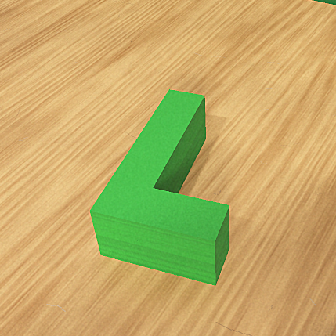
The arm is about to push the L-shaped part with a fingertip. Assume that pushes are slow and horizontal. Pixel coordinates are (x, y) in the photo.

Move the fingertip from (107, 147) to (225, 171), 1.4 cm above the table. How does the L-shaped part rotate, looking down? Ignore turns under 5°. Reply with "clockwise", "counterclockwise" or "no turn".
clockwise
